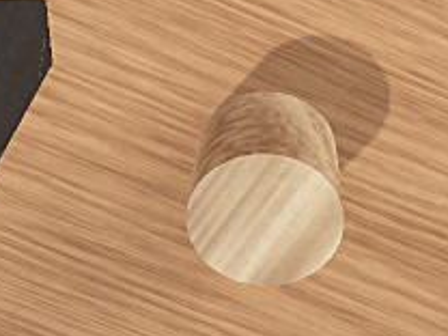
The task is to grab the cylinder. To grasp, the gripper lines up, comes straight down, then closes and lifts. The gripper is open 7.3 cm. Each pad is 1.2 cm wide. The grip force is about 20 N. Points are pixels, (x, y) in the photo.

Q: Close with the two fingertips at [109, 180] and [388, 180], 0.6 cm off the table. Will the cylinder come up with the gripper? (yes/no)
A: yes
